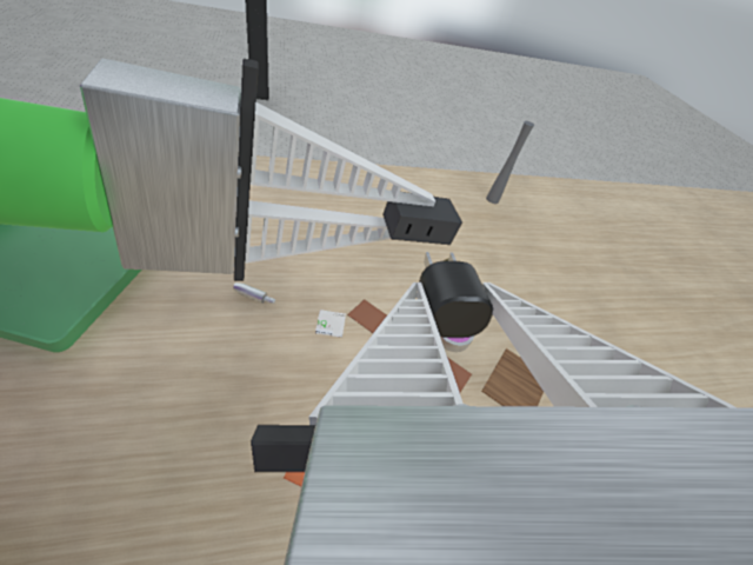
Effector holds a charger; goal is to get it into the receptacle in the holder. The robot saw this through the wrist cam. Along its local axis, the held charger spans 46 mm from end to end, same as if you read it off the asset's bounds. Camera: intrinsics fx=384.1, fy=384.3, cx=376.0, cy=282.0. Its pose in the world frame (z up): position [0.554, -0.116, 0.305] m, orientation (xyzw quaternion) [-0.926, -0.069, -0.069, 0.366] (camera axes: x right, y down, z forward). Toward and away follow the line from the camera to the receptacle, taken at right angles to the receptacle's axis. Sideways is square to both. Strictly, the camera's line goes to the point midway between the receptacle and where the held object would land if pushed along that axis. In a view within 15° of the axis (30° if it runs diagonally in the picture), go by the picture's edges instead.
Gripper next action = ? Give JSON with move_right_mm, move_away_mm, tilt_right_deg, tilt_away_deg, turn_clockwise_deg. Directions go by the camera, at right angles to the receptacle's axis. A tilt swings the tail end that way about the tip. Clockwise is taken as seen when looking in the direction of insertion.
{"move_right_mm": -3.5, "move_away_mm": -1.9, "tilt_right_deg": 2, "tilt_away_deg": 10, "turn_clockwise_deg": 10}
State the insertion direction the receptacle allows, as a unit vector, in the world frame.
[-0.27, 0.96, -0.03]
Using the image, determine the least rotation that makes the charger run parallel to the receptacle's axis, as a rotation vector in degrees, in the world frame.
[7, 2, 8]
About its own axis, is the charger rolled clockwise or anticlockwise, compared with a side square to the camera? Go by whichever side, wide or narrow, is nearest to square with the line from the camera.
clockwise
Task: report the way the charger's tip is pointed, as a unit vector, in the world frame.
[-0.14, 0.98, -0.16]
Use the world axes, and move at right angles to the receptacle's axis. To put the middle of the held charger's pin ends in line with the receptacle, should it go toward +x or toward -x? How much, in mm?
-x, 3.8 mm
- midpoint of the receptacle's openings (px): (419, 230)
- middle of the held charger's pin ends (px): (438, 257)
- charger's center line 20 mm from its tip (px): (447, 281)
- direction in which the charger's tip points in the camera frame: [-0.09, -0.63, 0.78]
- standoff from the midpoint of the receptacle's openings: 21.9 mm
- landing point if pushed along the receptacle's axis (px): (426, 229)
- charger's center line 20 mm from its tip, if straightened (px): (450, 285)
